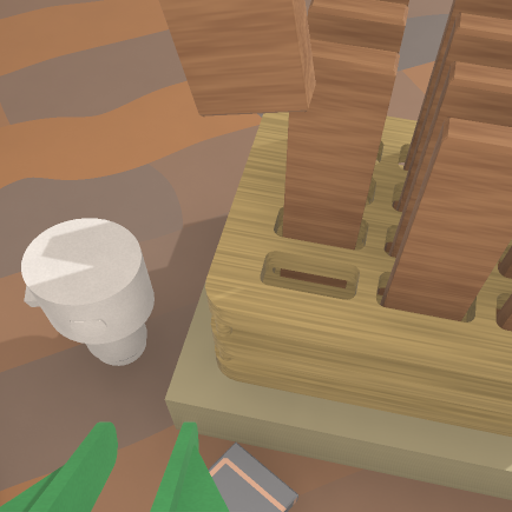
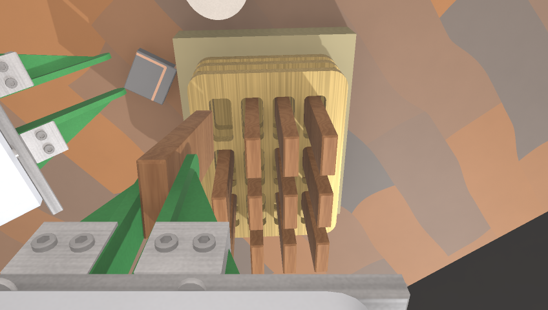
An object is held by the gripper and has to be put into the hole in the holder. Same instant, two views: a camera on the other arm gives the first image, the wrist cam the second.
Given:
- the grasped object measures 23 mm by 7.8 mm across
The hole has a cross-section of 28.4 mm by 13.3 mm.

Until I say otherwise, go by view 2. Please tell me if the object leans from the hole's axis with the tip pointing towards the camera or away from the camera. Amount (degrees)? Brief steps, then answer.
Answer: Tip at (205, 134)
50 mm back along its center line: (181, 165)
If it were straight, that would be at (190, 194)
The difference has a component of 24.2 px towards the camera
At about 2.37 px/mm, that's 24.2 / 2.37 = 10.2 mm
Its rear end leans asin(10.2 / 50) = 12° that way, so its tip points away from the camera
=> 12° away
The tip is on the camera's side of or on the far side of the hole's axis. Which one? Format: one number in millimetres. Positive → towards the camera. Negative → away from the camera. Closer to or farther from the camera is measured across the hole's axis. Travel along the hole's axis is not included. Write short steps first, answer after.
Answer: View 2: tip at (205, 134), hole at (221, 120)
View 1: tip at (257, 103), hole at (310, 274)
Let g be the gap along the axis, d the offset away from view 2's camera, and s the offset to the right in view 2
s ≈ -6.9 mm
In view 2 it looks 7.7 mm out along the axis: 0.41 g + 0.91 d + 0.03 s = 7.7
In view 1 it looks 31.6 mm out along the axis: 0.66 g - 0.26 d + 0.71 s = 31.6
Solving: g = 49.9 mm, d = -13.8 mm
=> 13.8
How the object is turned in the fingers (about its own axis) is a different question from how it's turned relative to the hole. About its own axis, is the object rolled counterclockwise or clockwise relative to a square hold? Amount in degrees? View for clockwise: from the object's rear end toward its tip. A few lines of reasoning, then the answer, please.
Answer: Across its tip, its midline runs from (198, 134) to (212, 134)
Square in the fingers, that would run from (198, 134) to (212, 134)
So it's rolled about 0°
=> 0°
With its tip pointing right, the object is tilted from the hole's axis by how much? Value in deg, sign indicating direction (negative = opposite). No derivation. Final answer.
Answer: 6
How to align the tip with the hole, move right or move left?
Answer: Right
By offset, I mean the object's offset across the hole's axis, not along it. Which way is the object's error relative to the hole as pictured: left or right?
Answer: Left
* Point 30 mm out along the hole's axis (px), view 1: (321, 189)
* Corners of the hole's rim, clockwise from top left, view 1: (267, 249), (361, 266), (354, 301), (257, 283)
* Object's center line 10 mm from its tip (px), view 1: (244, 50)
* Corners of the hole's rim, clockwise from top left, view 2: (208, 98), (230, 98), (233, 141), (212, 141)
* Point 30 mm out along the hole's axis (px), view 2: (217, 142)
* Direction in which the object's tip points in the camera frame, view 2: [0.00, -0.27, 0.96]
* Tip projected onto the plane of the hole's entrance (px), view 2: (214, 97)
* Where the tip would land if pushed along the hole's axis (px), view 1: (258, 273)
